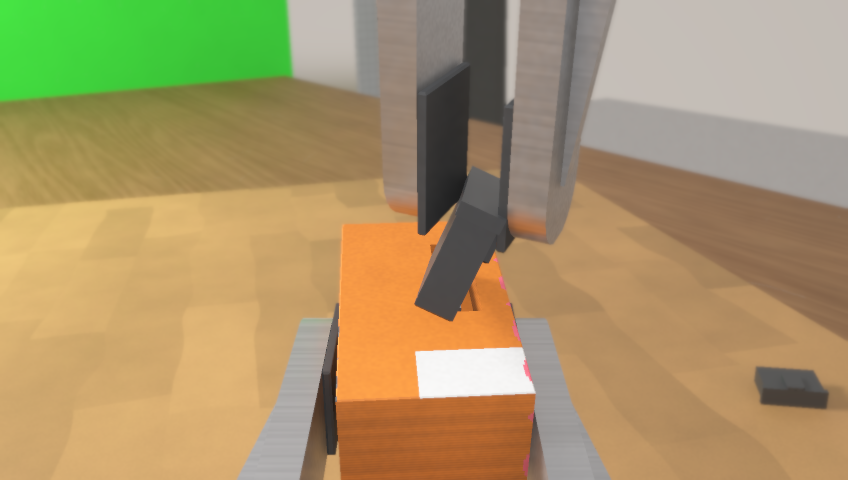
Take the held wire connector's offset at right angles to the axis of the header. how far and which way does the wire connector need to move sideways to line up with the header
2 mm right

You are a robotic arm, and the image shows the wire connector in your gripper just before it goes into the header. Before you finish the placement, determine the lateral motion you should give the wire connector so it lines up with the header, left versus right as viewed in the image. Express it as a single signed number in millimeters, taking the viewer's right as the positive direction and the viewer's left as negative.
+2 mm

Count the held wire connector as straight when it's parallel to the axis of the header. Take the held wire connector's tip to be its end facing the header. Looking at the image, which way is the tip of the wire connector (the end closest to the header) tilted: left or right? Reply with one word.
left

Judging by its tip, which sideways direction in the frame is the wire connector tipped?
Left

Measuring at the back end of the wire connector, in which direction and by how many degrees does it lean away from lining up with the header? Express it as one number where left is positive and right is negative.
-23°

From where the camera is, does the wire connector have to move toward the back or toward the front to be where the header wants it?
back

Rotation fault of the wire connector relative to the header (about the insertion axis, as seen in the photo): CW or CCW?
CW

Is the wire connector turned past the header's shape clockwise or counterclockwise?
clockwise

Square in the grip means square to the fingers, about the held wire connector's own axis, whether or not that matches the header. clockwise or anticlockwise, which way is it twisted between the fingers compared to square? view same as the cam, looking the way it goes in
anticlockwise

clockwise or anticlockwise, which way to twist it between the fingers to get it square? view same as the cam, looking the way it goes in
clockwise

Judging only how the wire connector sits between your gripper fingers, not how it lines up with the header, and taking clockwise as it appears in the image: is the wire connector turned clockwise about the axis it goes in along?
No

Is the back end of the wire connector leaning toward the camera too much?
No

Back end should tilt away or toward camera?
toward

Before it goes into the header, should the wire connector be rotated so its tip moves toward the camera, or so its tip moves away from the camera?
It should be rotated so its tip moves away from the camera.
